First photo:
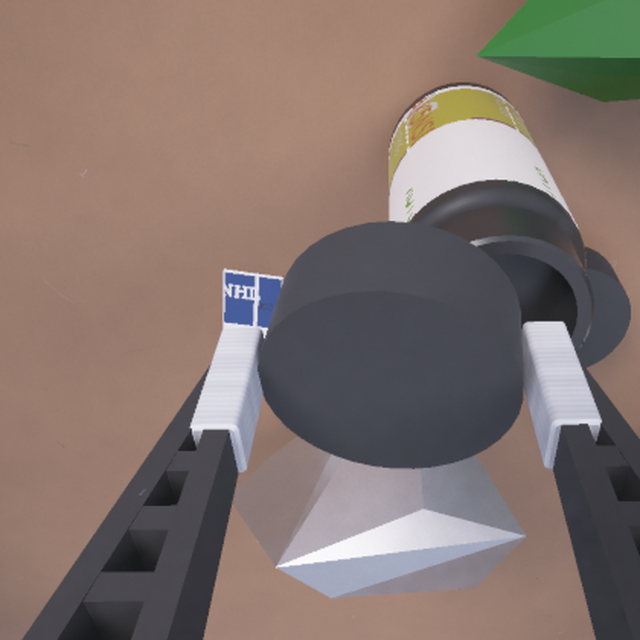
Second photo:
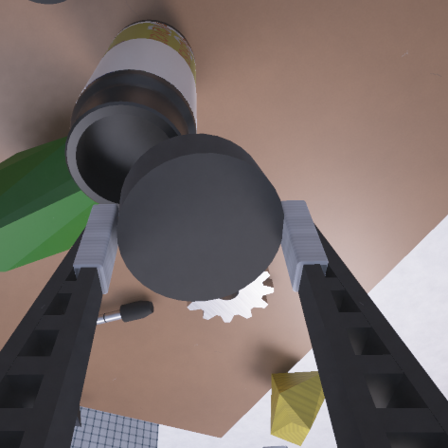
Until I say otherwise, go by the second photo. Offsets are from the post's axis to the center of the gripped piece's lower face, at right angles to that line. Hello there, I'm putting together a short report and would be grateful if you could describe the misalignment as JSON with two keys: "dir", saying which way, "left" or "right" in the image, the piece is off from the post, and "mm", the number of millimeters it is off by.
{"dir": "right", "mm": 19}
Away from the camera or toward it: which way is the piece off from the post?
away
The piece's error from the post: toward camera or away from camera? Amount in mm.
Away from camera, 4 mm.
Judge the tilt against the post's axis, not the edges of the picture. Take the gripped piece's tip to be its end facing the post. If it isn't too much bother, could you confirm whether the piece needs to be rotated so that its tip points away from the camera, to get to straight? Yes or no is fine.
No
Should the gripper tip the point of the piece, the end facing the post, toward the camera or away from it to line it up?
Toward the camera
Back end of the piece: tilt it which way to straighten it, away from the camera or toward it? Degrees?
Away from the camera, 10°
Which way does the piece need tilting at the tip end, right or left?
Right
